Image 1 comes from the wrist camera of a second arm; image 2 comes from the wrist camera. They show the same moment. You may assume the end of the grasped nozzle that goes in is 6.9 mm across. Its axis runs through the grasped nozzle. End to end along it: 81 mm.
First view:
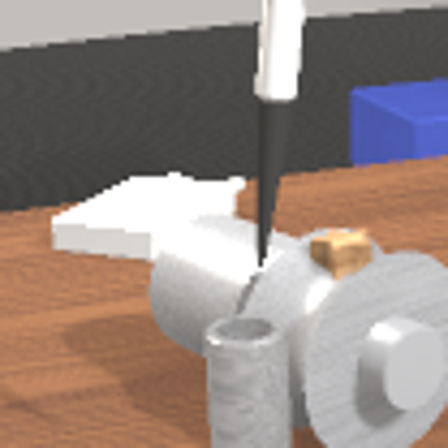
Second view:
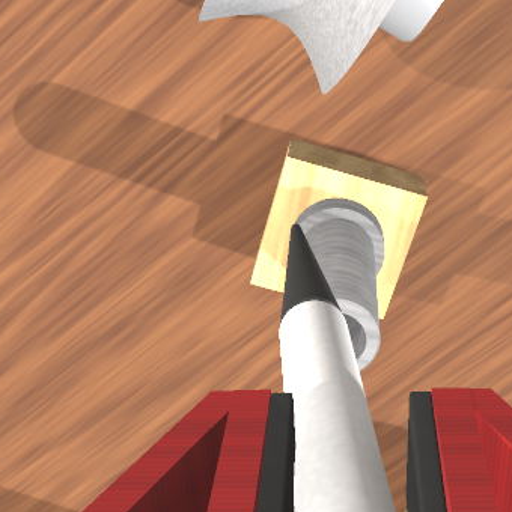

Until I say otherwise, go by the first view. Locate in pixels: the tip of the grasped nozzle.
(260, 265)
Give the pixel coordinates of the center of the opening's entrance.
(245, 329)
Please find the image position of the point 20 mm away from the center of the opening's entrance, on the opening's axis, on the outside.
(239, 215)
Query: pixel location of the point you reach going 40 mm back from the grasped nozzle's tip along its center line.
(280, 48)
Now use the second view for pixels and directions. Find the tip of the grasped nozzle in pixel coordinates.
(295, 228)
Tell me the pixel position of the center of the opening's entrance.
(334, 340)
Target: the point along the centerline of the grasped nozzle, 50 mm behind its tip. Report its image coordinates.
(330, 431)
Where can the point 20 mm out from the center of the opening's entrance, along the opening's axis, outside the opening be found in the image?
(332, 419)
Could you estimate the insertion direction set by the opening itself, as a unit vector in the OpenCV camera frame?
[0.00, -0.38, 0.92]
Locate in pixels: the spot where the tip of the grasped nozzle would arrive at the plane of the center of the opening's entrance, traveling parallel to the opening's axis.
(297, 217)
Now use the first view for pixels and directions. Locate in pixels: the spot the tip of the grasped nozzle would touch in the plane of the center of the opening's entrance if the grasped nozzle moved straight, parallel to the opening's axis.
(261, 286)
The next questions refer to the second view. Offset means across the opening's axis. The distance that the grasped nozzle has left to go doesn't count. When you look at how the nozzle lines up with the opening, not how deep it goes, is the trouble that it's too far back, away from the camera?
No
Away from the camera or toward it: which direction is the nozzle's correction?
Away from the camera.
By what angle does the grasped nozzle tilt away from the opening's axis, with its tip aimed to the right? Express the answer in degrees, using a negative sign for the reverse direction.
-6
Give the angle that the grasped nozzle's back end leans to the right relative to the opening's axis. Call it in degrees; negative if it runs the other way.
6
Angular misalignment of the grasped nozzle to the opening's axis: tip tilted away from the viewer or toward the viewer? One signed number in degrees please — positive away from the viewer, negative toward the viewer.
4
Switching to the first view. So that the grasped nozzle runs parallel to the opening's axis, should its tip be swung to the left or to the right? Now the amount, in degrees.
right, 7°
